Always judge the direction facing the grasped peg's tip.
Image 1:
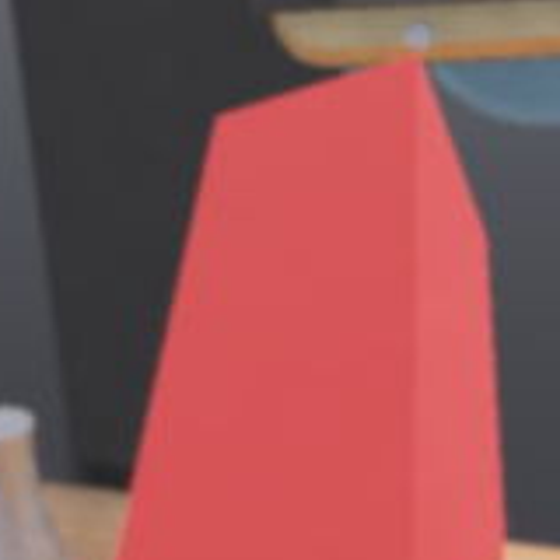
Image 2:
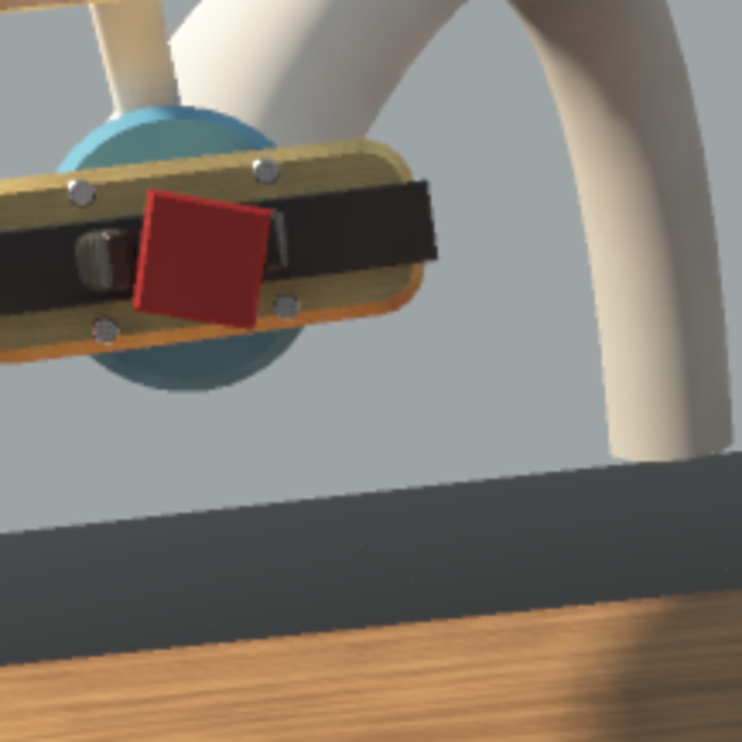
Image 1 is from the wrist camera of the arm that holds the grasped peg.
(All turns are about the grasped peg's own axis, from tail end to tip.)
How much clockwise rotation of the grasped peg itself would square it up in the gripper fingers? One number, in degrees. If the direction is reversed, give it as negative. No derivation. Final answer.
-17

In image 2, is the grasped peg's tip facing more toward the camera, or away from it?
Toward

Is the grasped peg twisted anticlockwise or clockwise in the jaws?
Clockwise
